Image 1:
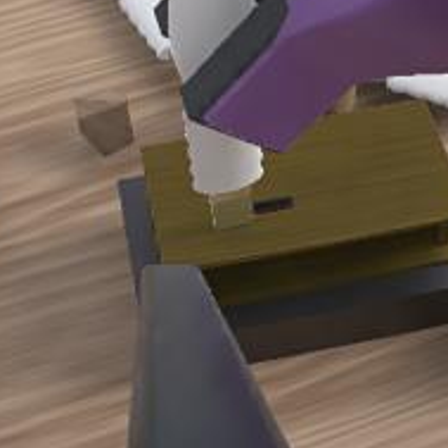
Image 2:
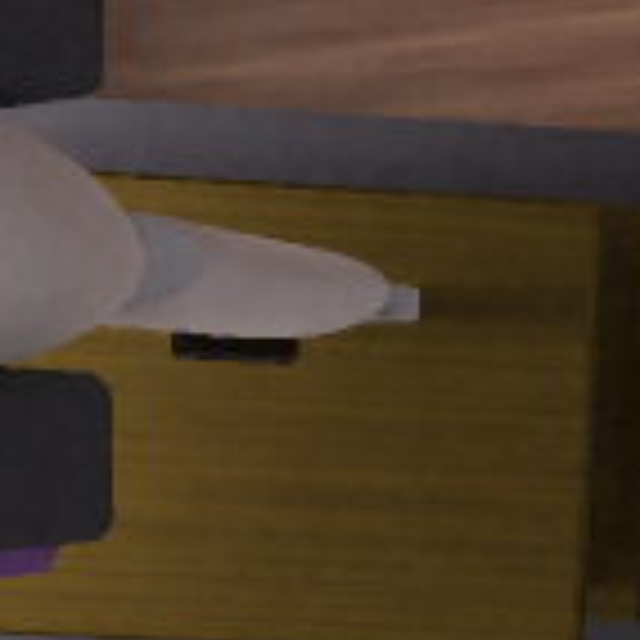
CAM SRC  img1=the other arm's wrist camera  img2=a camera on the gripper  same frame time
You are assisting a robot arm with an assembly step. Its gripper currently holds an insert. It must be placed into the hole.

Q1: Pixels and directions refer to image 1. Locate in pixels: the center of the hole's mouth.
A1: (272, 205)
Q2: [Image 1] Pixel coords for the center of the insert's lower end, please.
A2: (232, 221)
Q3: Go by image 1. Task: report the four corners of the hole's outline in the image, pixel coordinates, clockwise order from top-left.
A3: (252, 203), (290, 197), (292, 206), (254, 213)
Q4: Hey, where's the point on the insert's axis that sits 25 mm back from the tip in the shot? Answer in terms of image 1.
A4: (225, 149)
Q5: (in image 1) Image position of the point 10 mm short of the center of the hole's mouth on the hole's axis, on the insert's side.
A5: (272, 174)
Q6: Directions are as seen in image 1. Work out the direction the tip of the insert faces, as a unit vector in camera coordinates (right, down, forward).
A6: [0.08, 0.61, 0.79]
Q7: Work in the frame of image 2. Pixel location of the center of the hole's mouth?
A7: (235, 337)
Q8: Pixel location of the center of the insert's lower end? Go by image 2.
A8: (363, 305)
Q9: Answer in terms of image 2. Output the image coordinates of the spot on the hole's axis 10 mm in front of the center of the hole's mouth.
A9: (161, 343)
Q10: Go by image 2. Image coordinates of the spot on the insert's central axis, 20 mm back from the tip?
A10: (242, 287)
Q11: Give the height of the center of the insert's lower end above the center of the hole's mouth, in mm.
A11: 0.7
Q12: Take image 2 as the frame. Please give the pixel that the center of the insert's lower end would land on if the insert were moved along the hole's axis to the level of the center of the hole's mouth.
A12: (367, 305)
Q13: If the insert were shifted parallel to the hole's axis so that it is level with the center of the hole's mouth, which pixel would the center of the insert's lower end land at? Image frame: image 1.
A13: (232, 223)
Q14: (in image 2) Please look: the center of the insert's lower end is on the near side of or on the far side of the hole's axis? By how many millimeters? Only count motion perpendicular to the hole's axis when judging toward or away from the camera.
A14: 9.1 mm to the near side
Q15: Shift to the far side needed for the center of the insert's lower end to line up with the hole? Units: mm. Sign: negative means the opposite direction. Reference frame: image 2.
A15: 9.1
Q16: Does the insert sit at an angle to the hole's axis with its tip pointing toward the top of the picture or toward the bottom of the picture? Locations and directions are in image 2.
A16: Down
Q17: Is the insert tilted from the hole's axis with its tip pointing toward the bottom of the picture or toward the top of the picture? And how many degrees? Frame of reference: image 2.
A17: 4° down
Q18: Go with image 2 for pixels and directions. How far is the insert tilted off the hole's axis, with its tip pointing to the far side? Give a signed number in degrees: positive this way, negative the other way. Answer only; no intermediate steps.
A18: 3
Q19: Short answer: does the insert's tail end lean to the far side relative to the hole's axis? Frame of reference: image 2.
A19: No
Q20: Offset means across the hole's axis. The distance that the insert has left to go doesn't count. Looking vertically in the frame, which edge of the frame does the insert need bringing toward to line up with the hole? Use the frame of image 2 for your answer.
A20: The bottom edge
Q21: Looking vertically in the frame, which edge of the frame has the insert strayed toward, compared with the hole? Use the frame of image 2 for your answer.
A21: The top edge
